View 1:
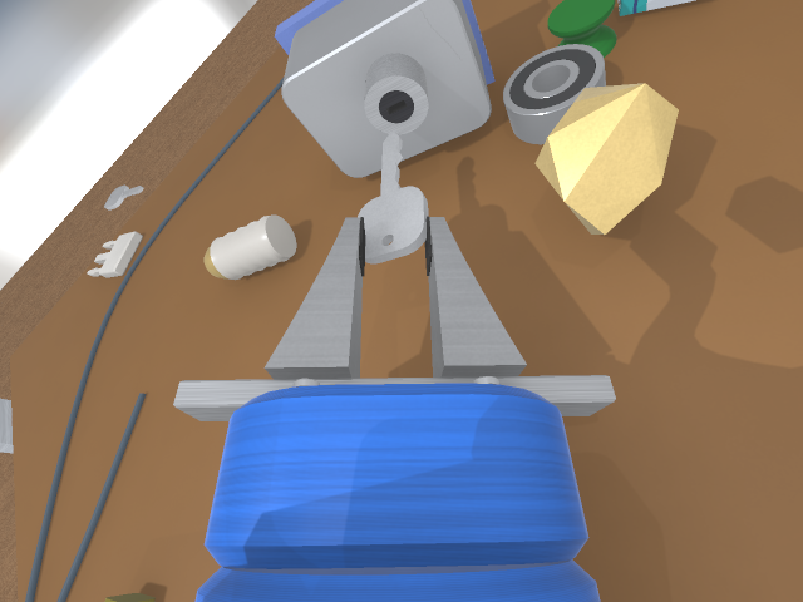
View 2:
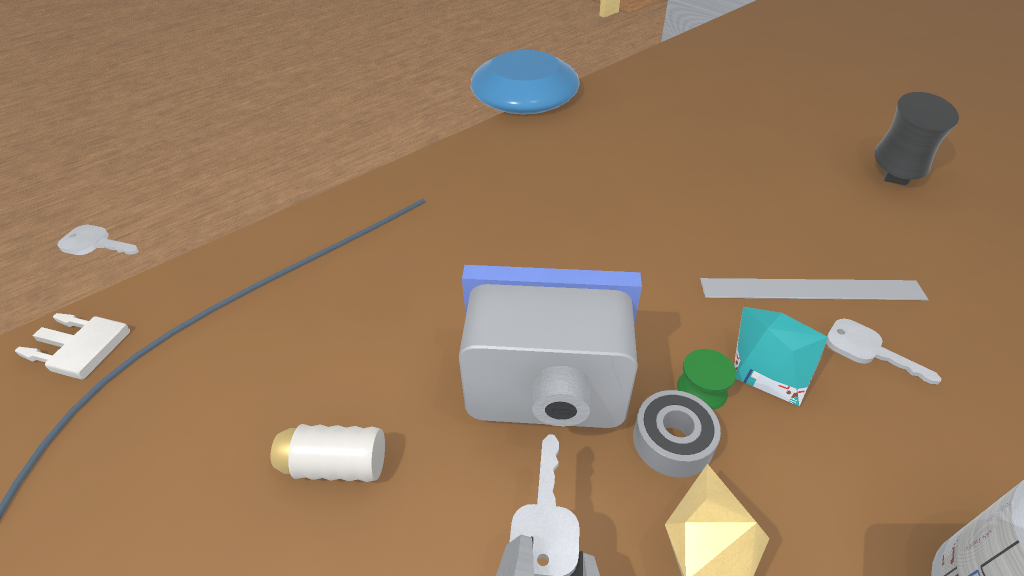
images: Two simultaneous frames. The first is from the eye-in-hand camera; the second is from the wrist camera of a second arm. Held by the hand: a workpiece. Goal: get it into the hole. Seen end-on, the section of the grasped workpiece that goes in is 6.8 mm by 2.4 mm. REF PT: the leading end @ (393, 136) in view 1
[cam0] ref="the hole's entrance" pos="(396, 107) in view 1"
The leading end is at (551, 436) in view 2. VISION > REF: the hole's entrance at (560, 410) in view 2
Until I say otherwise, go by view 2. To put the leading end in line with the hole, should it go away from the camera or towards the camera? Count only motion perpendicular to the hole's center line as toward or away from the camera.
towards
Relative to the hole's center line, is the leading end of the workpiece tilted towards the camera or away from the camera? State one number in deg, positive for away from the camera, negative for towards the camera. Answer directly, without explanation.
0
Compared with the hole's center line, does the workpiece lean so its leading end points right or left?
right
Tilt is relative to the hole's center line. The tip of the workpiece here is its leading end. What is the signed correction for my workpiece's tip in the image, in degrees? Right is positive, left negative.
-2°
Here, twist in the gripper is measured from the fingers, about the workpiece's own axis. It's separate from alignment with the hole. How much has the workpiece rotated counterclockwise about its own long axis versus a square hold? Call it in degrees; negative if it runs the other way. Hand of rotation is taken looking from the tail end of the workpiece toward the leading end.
28
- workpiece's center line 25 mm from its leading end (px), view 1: (391, 187)
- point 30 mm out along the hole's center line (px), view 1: (397, 165)
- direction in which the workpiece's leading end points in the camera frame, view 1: [0.01, -0.87, 0.49]
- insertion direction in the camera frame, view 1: [-0.02, -0.86, 0.50]
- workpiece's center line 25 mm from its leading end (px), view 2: (547, 497)
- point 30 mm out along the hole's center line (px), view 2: (559, 481)
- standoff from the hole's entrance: 9.7 mm
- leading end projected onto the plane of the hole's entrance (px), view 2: (552, 414)
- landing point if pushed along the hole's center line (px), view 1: (392, 118)
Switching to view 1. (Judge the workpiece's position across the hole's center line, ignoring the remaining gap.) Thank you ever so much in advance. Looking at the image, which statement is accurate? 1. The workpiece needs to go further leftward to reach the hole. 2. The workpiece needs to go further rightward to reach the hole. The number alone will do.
2
